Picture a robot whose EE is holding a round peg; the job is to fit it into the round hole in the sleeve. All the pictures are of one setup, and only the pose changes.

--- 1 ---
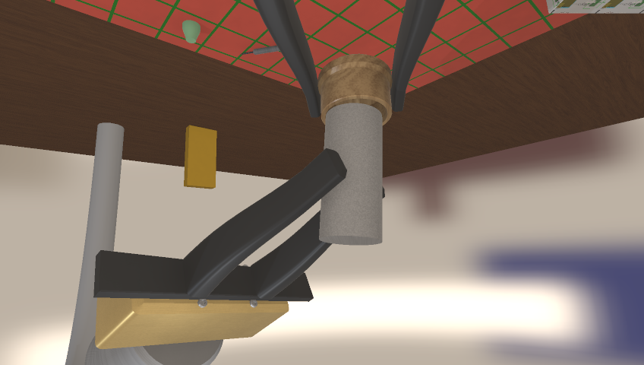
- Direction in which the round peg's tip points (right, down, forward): [0.05, -0.95, 0.31]

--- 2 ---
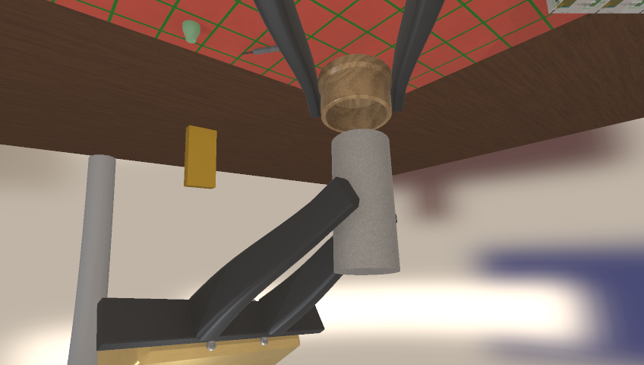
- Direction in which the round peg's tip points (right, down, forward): [-0.01, -0.93, 0.36]

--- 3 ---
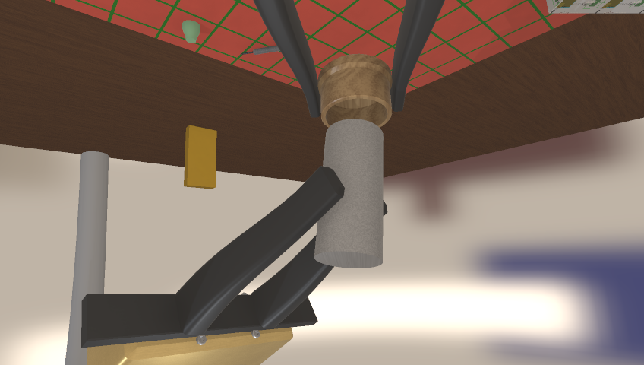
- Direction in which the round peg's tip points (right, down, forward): [0.08, -0.89, 0.44]

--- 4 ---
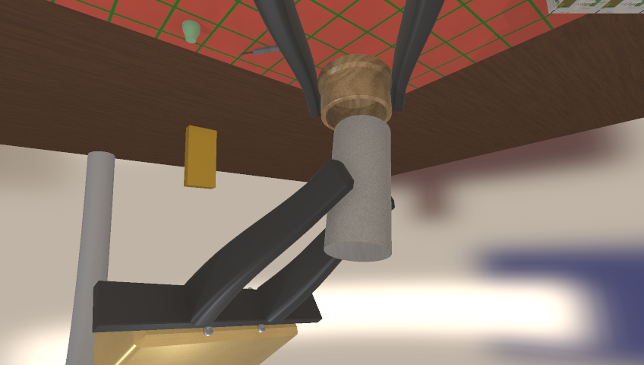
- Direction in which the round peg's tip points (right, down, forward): [0.09, -0.88, 0.47]
